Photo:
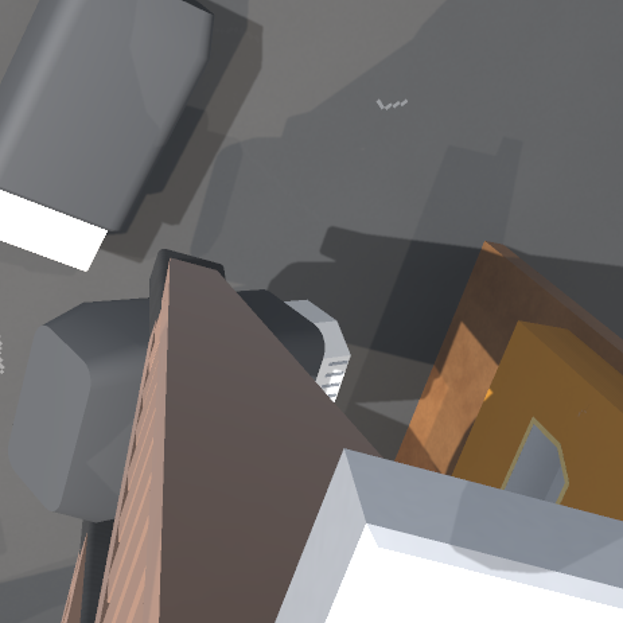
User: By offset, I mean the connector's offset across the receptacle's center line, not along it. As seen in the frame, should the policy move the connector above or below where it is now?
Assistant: Below
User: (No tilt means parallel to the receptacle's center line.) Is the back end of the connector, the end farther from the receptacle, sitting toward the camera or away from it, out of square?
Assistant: Toward the camera
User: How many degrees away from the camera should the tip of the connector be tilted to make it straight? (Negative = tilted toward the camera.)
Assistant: -17°
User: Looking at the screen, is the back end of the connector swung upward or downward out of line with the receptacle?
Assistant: downward
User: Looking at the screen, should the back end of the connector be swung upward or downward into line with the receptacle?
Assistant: upward
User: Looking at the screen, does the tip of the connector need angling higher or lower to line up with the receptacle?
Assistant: Lower
